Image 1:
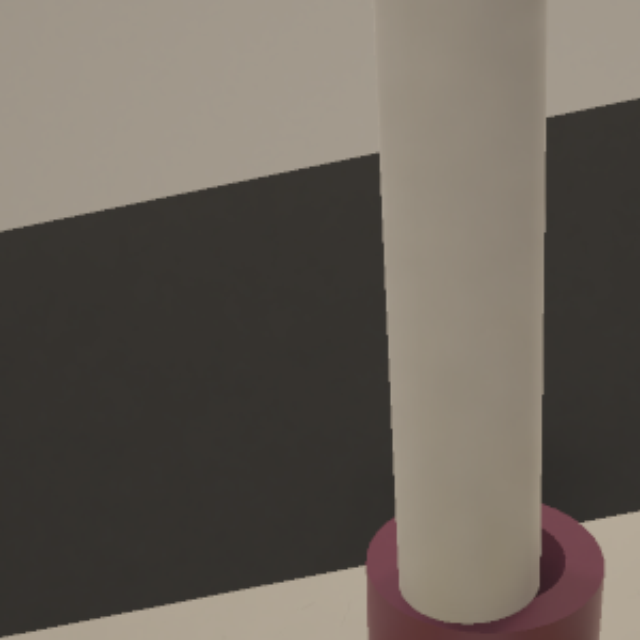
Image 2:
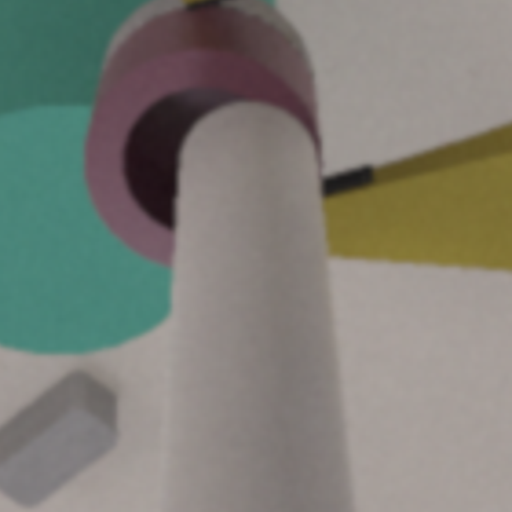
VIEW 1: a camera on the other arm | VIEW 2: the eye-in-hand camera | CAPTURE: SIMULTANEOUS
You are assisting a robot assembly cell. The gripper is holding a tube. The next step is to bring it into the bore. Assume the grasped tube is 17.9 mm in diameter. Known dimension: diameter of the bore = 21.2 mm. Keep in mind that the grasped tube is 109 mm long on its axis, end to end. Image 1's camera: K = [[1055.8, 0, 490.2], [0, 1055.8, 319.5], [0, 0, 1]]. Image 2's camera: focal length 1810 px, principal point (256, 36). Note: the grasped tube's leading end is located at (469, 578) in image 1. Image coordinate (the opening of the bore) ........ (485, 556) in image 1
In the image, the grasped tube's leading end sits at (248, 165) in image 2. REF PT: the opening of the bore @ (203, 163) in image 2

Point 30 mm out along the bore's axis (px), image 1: (491, 348)
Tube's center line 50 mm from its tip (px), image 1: (463, 196)
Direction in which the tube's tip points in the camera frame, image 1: [0.01, 0.93, 0.37]
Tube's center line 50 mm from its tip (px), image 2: (253, 357)
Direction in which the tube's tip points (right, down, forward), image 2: [-0.01, -0.34, 0.94]
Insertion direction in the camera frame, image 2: [0.00, -0.31, 0.95]
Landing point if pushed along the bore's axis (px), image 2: (248, 164)
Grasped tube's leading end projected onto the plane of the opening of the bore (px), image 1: (469, 581)

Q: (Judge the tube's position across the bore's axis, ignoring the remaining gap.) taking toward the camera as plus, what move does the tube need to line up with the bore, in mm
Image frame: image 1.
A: -6 mm

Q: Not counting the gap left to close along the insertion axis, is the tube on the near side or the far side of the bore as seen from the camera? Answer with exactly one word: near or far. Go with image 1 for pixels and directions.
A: near

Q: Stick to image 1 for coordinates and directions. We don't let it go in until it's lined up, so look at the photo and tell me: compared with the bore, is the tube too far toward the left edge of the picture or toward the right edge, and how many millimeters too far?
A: Toward the left edge, 2 mm

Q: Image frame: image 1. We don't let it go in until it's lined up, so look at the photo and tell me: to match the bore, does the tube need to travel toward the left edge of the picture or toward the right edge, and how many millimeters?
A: Toward the right edge, 2 mm

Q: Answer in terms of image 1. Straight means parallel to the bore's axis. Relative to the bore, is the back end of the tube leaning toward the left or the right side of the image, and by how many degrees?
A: Toward the left side, 2 degrees

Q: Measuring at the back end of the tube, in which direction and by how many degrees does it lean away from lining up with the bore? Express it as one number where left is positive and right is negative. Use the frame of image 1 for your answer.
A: +2°
